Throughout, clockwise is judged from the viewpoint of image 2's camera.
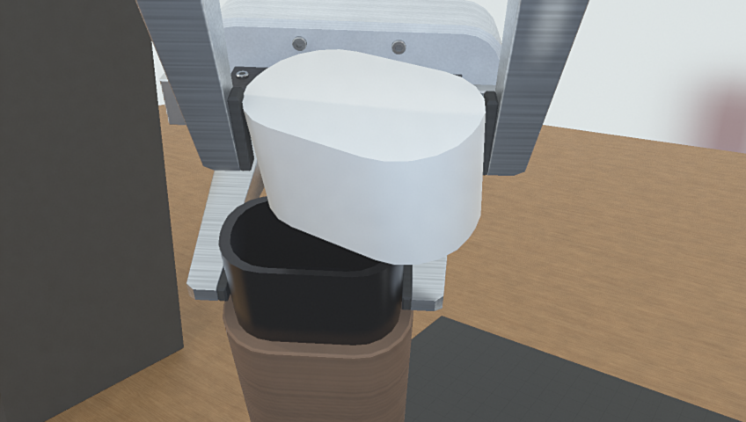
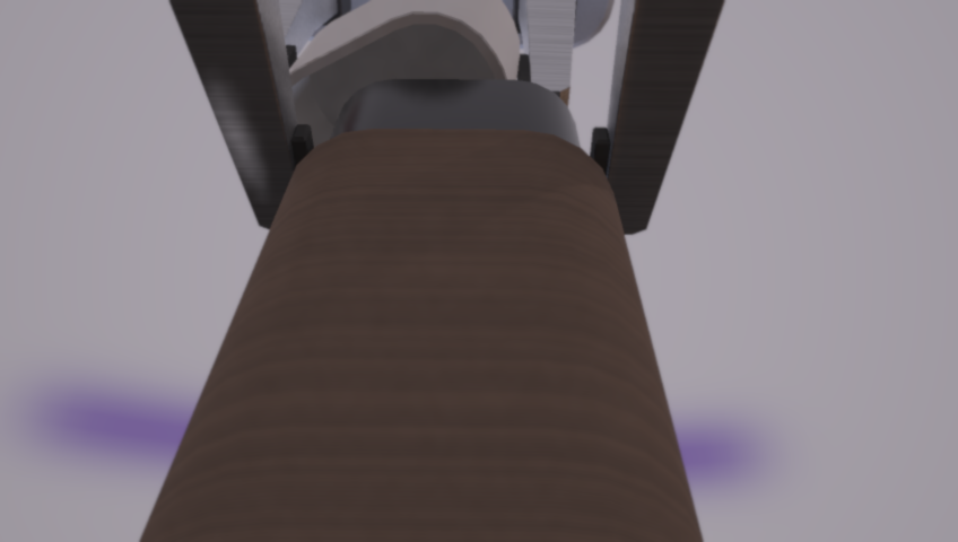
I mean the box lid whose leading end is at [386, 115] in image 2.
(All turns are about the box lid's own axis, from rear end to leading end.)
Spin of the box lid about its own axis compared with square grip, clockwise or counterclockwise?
counterclockwise

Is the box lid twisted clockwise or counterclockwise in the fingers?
counterclockwise
